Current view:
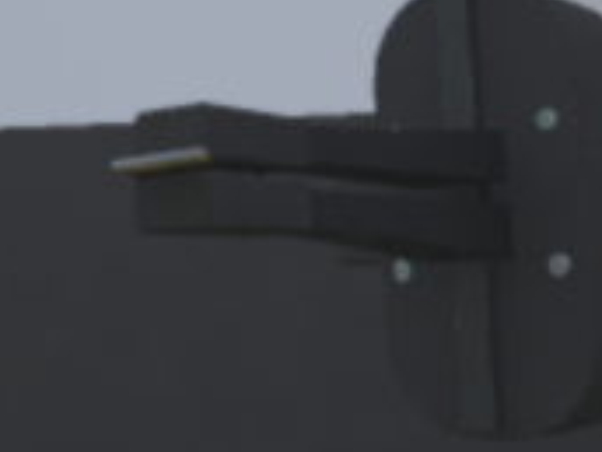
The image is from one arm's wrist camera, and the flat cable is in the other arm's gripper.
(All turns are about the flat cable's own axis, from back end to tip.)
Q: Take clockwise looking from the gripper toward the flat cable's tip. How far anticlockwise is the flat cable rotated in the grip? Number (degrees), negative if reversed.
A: -7
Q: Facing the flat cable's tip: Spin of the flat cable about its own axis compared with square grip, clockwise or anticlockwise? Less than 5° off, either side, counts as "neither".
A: Anticlockwise
